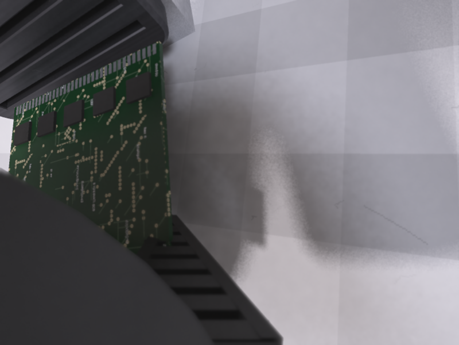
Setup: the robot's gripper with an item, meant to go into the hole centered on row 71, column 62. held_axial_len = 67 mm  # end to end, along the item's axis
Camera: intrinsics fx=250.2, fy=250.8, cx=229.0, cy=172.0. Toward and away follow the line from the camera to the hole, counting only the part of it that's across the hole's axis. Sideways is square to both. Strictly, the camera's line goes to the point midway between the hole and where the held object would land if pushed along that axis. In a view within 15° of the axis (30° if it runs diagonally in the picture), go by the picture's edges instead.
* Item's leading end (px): [78, 79]
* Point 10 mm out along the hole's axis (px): [62, 95]
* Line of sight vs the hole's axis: 53 degrees
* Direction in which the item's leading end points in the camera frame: [-0.11, -0.97, 0.23]
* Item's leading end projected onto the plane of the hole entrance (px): [78, 68]
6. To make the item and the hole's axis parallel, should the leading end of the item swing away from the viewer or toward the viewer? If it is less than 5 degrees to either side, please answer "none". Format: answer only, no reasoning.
none
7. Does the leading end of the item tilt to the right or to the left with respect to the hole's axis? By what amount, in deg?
Right, 3 degrees
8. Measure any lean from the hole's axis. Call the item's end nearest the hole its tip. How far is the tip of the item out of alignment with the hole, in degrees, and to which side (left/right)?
3 degrees, right
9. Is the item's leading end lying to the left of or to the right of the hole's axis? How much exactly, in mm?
Right, 5 mm
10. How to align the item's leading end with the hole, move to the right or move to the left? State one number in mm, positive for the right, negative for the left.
-5
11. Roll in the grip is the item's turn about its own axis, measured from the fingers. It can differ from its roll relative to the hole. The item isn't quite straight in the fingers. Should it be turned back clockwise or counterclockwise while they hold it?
It should be turned back clockwise, 23 degrees.
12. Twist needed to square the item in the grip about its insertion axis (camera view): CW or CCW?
CW
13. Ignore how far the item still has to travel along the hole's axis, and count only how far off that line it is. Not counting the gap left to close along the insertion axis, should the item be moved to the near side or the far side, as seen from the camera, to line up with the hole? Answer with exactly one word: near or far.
far
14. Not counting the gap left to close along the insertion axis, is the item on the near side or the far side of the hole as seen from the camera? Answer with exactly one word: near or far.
near
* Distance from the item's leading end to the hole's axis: 6 mm
